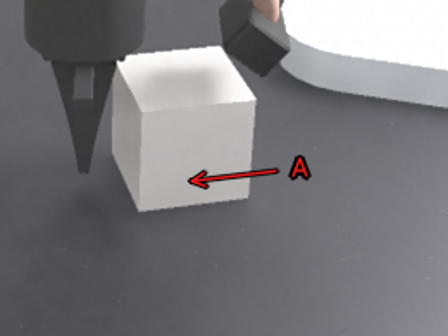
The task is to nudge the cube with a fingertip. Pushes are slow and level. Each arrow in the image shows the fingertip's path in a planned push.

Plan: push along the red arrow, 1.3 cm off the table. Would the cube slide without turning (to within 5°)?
No
